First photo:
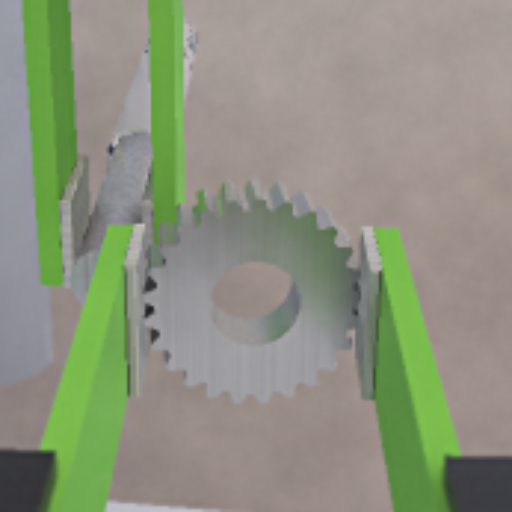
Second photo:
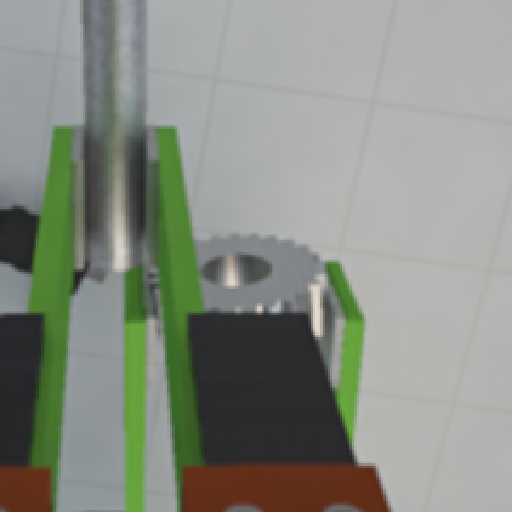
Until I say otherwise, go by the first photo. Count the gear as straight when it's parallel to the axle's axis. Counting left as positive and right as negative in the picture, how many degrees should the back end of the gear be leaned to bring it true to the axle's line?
5°
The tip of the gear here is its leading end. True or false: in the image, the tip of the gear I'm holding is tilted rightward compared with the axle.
False
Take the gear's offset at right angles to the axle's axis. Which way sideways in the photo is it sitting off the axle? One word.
right
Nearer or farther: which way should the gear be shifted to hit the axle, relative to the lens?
Farther
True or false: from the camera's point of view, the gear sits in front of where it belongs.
True
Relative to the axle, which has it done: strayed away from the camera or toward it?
toward
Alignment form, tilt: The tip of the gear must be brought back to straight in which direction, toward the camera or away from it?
The tip must be brought back 4° toward the camera.
